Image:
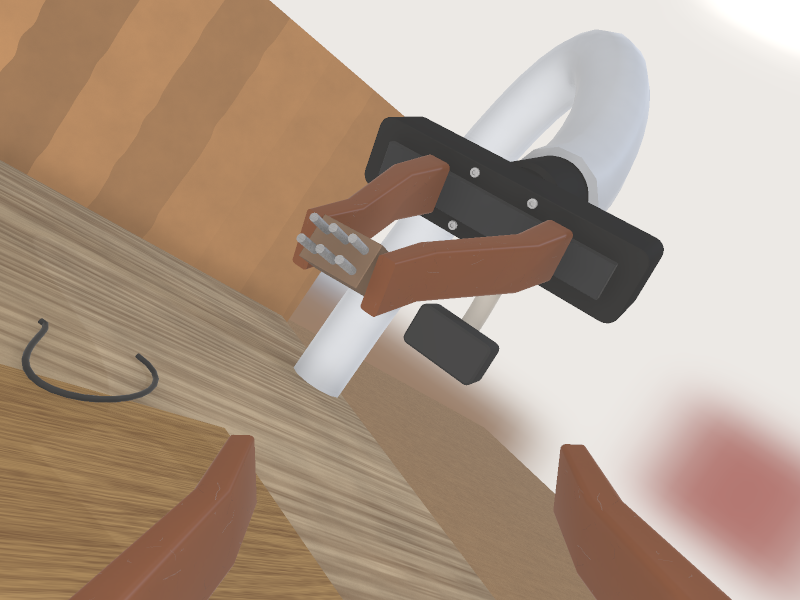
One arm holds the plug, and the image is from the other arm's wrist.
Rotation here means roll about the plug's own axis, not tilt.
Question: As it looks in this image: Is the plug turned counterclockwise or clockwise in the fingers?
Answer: Counterclockwise
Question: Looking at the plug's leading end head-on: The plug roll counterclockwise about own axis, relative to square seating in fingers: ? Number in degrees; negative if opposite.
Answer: 3
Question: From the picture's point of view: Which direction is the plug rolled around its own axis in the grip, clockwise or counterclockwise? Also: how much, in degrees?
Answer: 3° counterclockwise
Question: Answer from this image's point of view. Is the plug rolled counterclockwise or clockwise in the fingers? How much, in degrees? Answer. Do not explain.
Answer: 3° counterclockwise
